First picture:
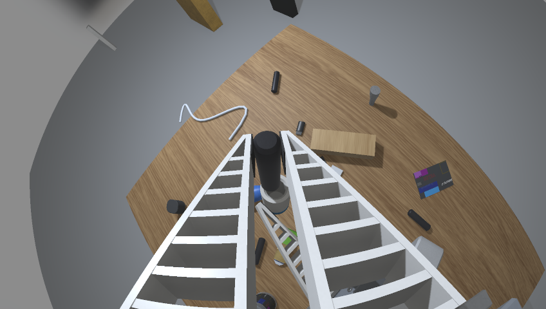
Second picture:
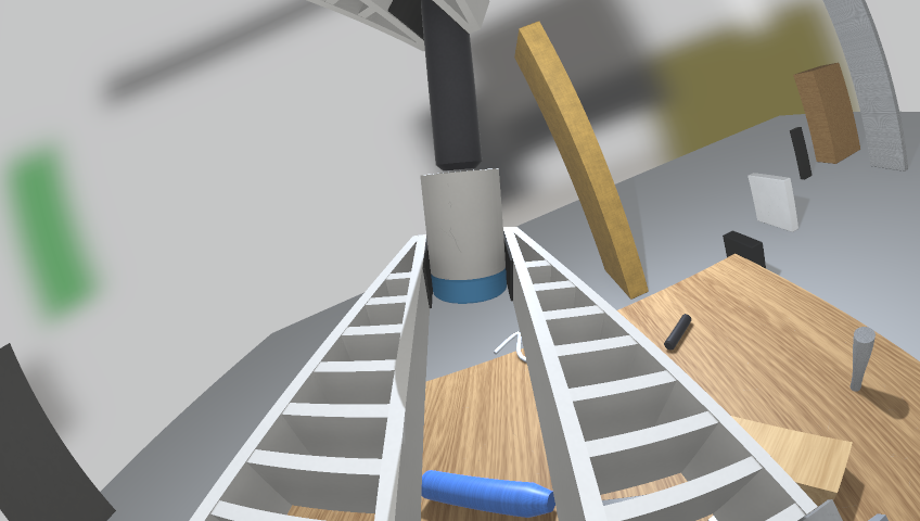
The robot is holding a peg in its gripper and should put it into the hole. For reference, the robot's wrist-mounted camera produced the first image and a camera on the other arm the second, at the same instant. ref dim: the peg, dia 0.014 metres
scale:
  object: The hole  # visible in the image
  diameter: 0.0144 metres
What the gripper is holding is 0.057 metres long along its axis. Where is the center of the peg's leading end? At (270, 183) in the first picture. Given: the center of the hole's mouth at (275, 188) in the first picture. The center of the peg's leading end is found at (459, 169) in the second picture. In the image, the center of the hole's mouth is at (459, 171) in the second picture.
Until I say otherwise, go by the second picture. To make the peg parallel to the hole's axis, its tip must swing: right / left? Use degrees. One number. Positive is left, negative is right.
0

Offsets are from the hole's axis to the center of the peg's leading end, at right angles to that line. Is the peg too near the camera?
No

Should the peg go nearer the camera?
Yes

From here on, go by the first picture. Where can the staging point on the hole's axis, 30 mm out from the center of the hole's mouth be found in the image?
(274, 170)

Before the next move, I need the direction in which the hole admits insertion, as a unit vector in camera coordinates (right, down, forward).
[0.03, 0.49, 0.87]

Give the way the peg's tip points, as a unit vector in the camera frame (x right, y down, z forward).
[0.02, 0.48, 0.87]

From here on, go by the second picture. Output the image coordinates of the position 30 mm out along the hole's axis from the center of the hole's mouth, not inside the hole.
(450, 70)

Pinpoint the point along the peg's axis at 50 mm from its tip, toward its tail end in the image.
(444, 15)

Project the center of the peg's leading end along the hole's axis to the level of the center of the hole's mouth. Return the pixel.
(459, 171)

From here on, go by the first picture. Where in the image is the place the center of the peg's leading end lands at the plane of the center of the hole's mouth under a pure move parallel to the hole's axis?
(270, 183)
